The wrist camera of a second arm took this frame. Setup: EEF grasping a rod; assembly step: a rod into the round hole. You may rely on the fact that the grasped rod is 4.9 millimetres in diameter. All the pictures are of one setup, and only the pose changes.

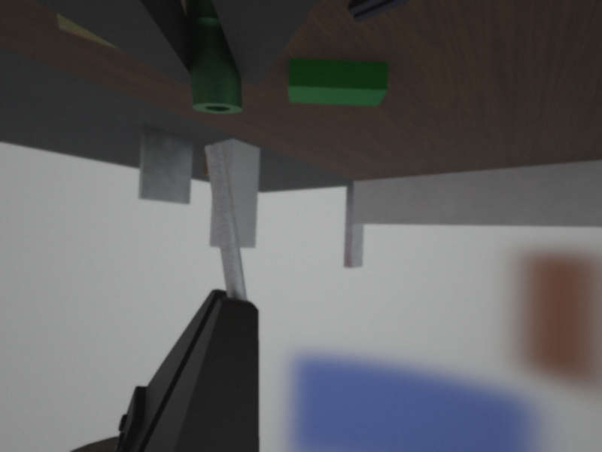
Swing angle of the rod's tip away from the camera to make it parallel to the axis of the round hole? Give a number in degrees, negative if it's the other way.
-6
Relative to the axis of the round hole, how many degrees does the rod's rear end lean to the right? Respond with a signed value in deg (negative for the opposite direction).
5
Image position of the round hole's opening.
(217, 108)
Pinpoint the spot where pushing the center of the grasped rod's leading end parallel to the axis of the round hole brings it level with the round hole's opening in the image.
(213, 107)
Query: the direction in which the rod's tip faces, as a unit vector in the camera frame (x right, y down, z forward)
[-0.12, -0.99, -0.10]

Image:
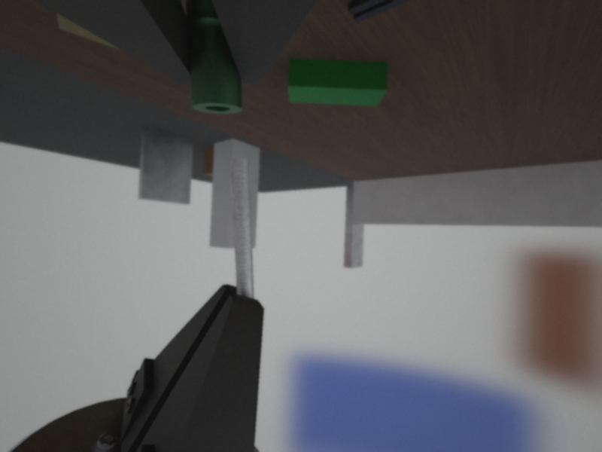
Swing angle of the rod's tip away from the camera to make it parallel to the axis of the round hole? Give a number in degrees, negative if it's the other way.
0
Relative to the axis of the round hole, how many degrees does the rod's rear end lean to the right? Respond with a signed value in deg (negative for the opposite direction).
0
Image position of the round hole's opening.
(217, 108)
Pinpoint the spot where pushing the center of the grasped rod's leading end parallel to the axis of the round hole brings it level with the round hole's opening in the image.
(238, 112)
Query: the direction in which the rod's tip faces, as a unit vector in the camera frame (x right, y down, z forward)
[0.00, -0.98, -0.18]

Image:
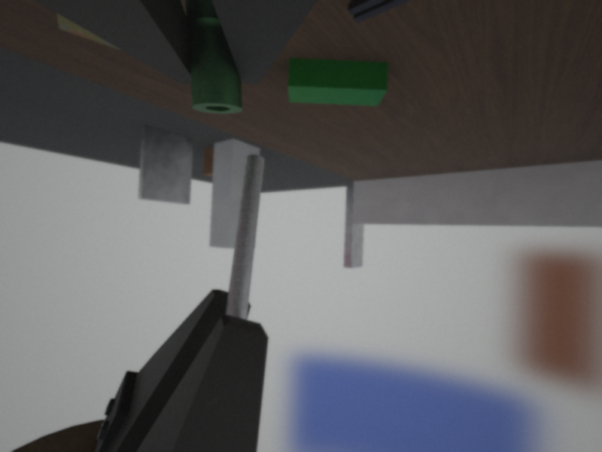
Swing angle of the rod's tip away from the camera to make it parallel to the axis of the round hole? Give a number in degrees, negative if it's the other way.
-28
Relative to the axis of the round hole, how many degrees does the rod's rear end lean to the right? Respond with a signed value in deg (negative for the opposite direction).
-9
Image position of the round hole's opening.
(217, 108)
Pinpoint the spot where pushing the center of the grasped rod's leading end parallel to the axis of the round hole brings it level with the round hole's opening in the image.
(254, 114)
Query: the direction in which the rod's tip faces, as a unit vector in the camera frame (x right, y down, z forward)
[0.06, -0.94, 0.32]

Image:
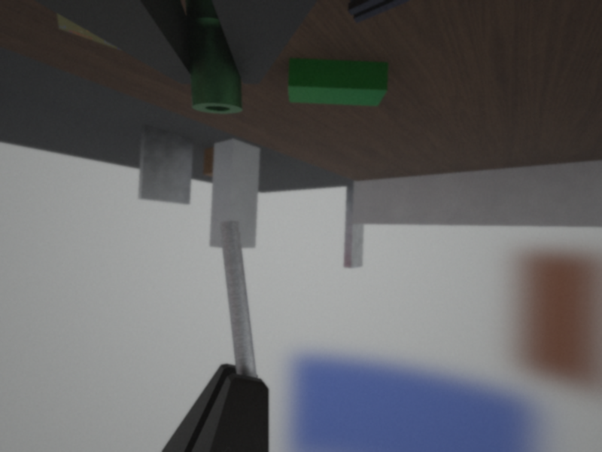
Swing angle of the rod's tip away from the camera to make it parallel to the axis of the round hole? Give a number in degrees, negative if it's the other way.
-16
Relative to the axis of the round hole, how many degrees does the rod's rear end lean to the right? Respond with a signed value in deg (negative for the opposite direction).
4
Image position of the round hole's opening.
(217, 108)
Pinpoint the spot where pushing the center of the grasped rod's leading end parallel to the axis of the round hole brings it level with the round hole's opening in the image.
(223, 108)
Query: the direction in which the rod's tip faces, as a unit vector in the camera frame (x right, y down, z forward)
[-0.13, -0.99, 0.07]

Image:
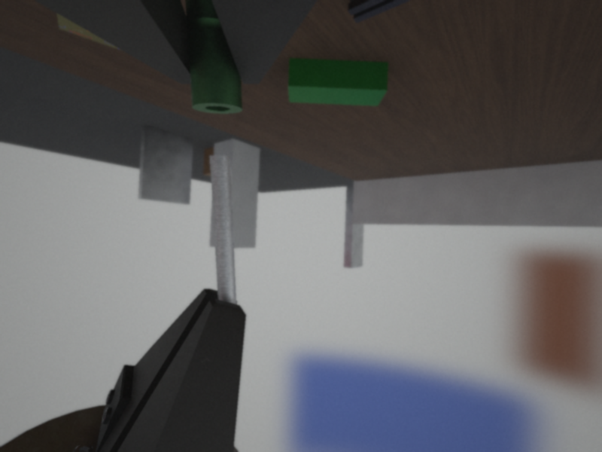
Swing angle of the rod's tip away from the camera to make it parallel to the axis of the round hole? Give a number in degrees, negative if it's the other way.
0
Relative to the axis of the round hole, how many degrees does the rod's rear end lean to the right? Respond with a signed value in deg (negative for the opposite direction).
0
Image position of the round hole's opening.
(217, 108)
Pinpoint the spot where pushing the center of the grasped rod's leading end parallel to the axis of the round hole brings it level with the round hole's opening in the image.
(217, 108)
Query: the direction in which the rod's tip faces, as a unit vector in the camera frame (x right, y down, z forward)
[0.00, -0.98, -0.18]

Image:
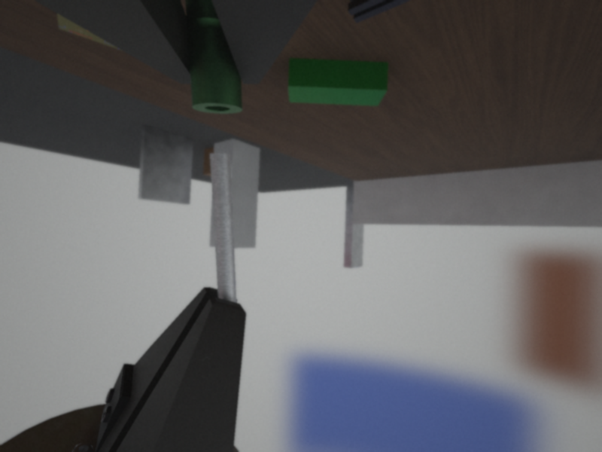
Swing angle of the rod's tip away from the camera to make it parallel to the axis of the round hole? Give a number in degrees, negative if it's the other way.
0
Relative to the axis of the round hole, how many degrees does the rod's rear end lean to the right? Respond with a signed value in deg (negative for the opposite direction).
0
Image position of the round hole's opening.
(217, 108)
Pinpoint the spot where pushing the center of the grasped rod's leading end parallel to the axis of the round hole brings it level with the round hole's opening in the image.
(217, 108)
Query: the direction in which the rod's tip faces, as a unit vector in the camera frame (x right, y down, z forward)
[0.00, -0.98, -0.18]

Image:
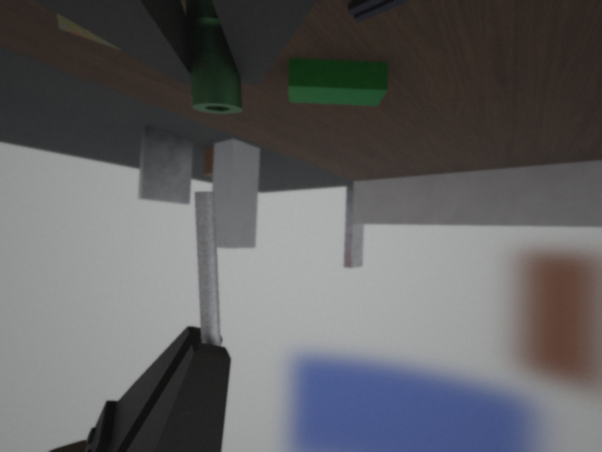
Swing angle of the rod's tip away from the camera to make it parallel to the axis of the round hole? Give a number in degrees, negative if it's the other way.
-6
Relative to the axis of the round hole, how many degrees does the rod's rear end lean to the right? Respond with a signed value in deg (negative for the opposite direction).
-1
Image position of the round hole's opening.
(217, 108)
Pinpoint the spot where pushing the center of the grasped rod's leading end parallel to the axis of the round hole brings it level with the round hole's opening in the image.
(199, 107)
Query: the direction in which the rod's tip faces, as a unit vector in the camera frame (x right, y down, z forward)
[-0.02, -1.00, -0.08]

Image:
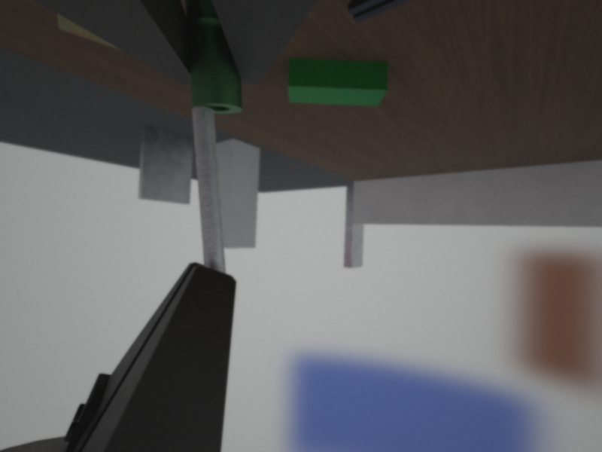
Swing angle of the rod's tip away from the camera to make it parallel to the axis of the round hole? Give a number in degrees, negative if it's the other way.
-11
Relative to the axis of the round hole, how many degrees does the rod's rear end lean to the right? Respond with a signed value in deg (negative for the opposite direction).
1
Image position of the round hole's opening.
(217, 108)
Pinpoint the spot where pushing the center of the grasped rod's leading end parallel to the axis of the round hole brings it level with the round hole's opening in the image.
(202, 108)
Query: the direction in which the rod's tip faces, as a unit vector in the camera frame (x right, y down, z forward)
[-0.08, -1.00, 0.00]
